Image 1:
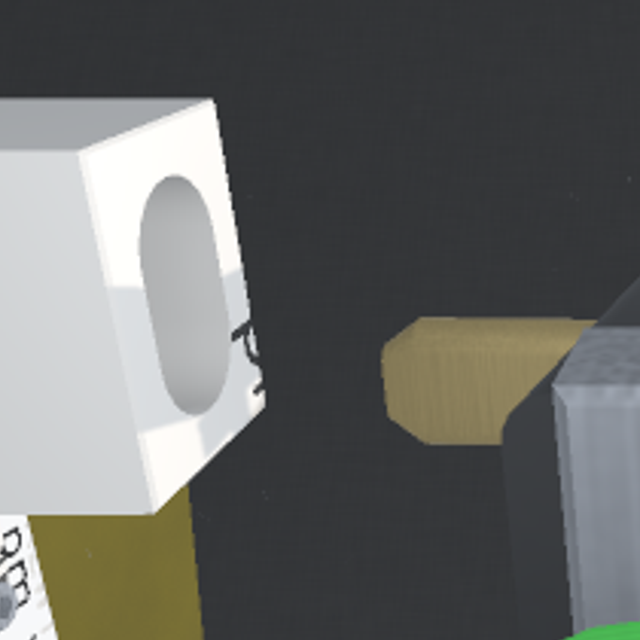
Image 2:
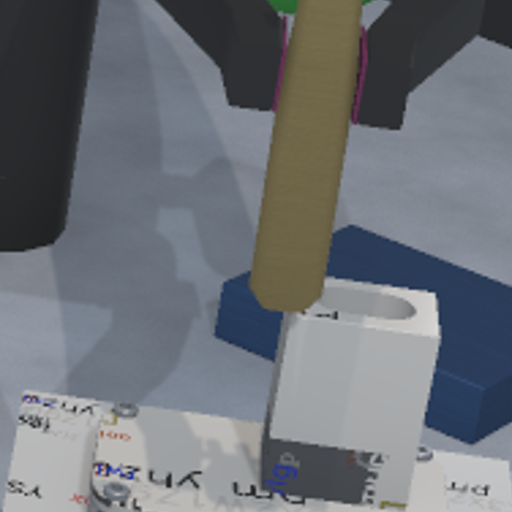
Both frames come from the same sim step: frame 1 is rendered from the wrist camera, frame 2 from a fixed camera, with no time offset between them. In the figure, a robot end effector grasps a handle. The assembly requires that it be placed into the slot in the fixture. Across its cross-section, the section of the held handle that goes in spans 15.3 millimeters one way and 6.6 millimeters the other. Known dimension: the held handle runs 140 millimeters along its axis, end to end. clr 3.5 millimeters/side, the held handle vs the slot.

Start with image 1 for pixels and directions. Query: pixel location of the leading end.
[389, 380]
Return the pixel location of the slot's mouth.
[188, 297]
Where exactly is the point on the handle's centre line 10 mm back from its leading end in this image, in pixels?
[476, 382]
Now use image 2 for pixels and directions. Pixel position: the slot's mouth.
[364, 303]
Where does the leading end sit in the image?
[282, 307]
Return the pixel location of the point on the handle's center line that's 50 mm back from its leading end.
[318, 83]
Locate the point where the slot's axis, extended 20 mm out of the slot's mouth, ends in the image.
[380, 219]
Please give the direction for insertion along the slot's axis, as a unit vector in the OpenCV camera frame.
[-0.13, 0.90, 0.42]
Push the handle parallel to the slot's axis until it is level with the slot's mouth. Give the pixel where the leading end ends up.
[276, 340]
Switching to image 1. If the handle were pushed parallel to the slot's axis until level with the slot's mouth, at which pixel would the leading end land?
[323, 381]
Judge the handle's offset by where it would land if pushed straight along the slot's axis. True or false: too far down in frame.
True
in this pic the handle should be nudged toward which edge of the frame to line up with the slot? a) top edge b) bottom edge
a
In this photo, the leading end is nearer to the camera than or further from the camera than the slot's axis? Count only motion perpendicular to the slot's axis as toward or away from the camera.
further
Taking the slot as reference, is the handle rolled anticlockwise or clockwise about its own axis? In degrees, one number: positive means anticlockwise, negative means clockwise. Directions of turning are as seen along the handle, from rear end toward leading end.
0
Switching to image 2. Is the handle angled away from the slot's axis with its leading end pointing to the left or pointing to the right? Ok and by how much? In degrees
right, 1 deg
